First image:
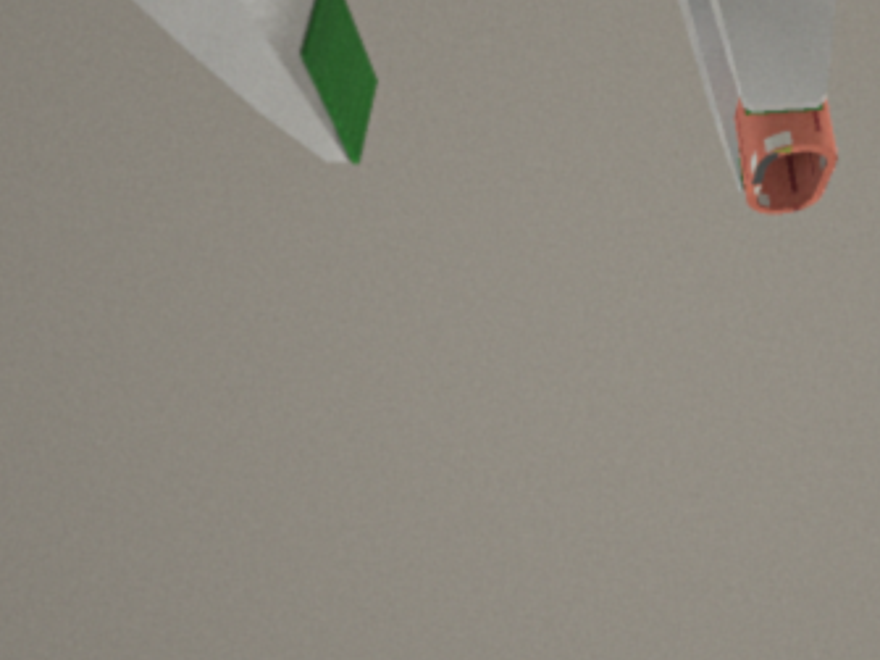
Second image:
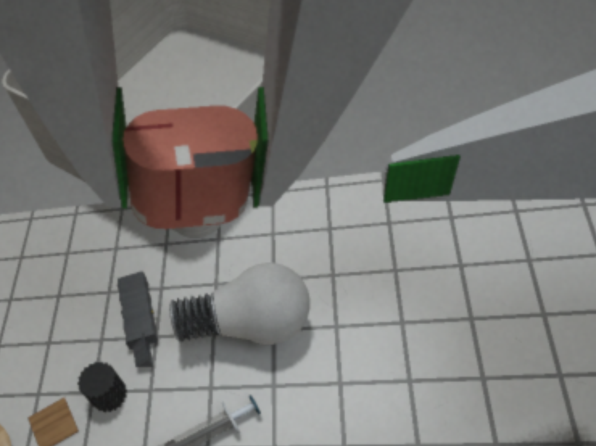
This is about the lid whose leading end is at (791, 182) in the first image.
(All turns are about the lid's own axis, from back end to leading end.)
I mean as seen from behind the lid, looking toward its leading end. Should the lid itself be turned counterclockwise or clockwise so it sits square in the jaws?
Clockwise
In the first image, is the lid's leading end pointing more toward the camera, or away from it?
Toward
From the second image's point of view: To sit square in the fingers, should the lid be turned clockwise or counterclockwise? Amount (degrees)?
Clockwise, 7 degrees
